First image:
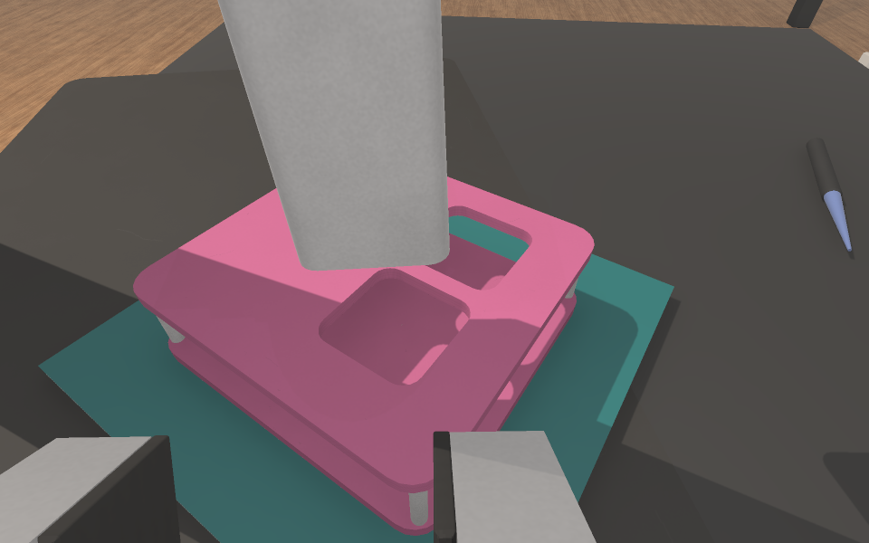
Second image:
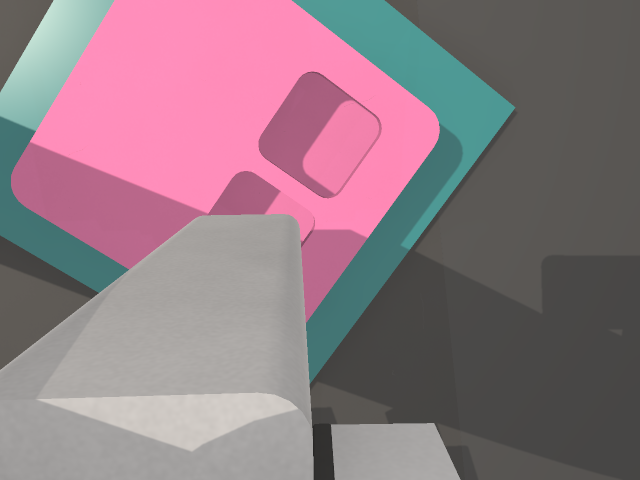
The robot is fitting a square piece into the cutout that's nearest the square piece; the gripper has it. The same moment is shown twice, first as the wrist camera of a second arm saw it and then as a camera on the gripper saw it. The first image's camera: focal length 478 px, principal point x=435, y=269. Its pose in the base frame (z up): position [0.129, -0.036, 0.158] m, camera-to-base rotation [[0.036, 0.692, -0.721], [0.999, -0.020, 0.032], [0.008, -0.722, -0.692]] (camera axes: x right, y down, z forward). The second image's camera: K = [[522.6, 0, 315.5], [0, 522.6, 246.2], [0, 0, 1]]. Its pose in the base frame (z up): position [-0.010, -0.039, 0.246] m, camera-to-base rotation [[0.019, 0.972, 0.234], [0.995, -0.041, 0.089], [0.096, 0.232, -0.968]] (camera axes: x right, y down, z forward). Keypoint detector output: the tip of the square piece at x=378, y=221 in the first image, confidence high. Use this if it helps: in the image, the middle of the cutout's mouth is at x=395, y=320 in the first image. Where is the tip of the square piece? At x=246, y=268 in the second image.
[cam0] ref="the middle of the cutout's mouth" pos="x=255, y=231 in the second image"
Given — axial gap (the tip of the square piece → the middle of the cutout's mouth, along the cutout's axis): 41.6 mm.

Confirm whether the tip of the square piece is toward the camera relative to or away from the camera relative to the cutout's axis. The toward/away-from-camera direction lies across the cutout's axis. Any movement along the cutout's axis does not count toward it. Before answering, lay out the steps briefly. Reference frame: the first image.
Tip at x=378, y=221, cutout at x=395, y=320
Gap along the axis ≈ 41.6 mm
Pushed straight in, it lands at x=388, y=328
Its miss has a component of 7.6 px toward the camera
Scale that way ≈ 2.48 px/mm
Offset = 7.6 / 2.48 = 3.1 mm
Answer: Toward
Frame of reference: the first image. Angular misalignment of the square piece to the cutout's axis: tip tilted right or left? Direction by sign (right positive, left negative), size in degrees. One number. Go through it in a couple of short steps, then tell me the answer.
Tip at x=378, y=221
30 mm back along its center line: x=359, y=104
If it were straight, that would be at x=367, y=106
The difference has a component of 7.5 px left
At about 4.9 px/mm, that's 7.5 / 4.9 = 1.5 mm
Its tail end leans asin(1.5 / 30) = 3° that way, so its tip points right
Answer: 3
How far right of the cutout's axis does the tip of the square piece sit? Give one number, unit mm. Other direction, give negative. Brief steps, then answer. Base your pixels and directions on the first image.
Tip at x=378, y=221, cutout at x=395, y=320
Gap along the axis ≈ 41.6 mm
Pushed straight in, it lands at x=388, y=328
Its miss has a component of 8.3 px left
Scale that way ≈ 3.23 px/mm
Offset = 8.3 / 3.23 = 2.6 mm
Answer: -2.6
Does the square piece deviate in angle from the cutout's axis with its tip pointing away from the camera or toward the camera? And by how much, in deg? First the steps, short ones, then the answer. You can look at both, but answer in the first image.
Tip at x=378, y=221
30 mm back along its center line: x=359, y=104
If it were straight, that would be at x=367, y=106
The difference has a component of 2.7 px away from the camera
At about 2.15 px/mm, that's 2.7 / 2.15 = 1.3 mm
Its tail end leans asin(1.3 / 30) = 2° that way, so its tip points toward the camera
Answer: Toward, 2°
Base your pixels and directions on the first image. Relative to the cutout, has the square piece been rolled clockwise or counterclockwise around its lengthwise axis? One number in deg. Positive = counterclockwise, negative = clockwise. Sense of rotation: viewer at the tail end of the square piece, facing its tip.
36
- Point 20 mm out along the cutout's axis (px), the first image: x=392, y=274
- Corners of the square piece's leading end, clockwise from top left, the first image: x=319, y=188, x=444, y=181, x=450, y=263, x=295, y=272
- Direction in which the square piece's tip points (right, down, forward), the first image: [0.05, 0.74, 0.67]
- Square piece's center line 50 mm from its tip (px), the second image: x=226, y=322
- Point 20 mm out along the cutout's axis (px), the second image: x=254, y=242
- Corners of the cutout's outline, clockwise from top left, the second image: x=241, y=164, x=321, y=219, x=268, y=294, x=187, y=244
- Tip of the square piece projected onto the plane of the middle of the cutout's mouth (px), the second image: x=249, y=239
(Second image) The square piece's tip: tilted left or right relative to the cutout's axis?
Right
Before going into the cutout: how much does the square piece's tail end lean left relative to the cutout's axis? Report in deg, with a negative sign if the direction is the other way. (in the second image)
3
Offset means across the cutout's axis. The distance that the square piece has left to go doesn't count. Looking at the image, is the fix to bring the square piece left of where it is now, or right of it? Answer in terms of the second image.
The fix is to bring it right.
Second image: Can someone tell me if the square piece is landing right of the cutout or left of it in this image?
It's landing left of it.
